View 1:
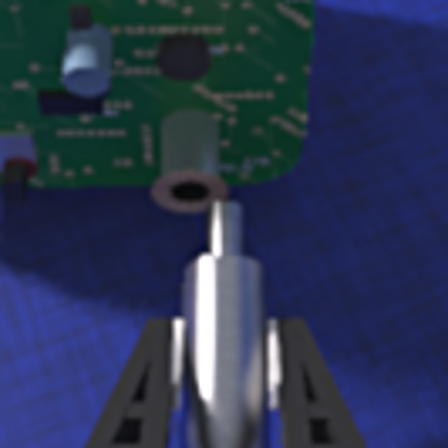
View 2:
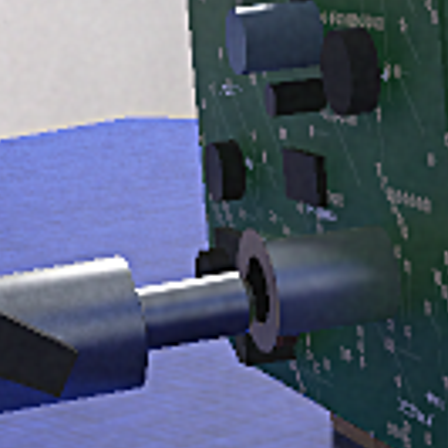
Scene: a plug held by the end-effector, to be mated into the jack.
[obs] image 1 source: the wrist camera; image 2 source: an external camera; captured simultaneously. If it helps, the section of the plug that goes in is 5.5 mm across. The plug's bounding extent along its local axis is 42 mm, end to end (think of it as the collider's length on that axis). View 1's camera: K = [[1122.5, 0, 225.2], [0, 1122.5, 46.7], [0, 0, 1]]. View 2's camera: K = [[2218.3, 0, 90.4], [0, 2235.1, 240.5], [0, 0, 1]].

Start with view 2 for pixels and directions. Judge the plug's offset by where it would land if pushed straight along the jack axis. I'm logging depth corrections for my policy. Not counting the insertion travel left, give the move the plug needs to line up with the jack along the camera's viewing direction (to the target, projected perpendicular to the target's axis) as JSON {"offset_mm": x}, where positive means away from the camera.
{"offset_mm": 5}
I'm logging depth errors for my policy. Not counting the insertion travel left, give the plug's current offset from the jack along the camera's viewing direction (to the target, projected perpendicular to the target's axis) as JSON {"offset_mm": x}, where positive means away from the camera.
{"offset_mm": -5}
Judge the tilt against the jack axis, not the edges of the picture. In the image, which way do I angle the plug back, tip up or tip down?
Tip down
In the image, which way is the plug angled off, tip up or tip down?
Tip up
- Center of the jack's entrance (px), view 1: [189, 191]
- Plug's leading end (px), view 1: [225, 206]
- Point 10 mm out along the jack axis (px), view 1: [189, 251]
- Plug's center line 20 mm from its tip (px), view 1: [225, 335]
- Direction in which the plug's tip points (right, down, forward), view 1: [0.00, -0.79, 0.62]
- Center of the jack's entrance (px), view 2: [258, 290]
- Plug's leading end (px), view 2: [248, 301]
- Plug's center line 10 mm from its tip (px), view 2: [139, 320]
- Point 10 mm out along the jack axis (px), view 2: [152, 305]
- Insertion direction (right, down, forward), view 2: [0.96, -0.13, 0.23]
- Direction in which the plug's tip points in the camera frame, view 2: [0.96, -0.16, 0.21]
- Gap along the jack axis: 3 mm
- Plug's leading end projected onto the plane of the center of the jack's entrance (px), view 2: [277, 297]
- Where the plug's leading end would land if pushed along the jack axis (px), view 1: [225, 190]
